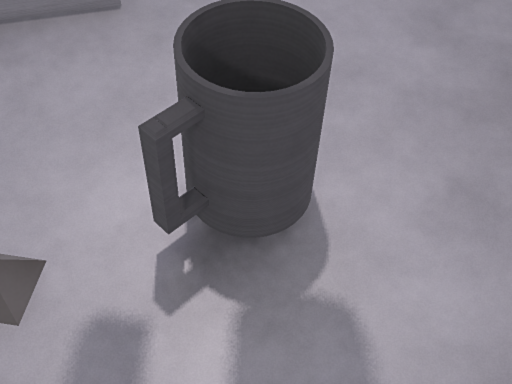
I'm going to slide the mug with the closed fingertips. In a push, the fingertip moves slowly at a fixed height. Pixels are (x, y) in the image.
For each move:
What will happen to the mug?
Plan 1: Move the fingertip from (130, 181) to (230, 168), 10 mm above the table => It slides, and turns clockwise by about 20° (seen from above).
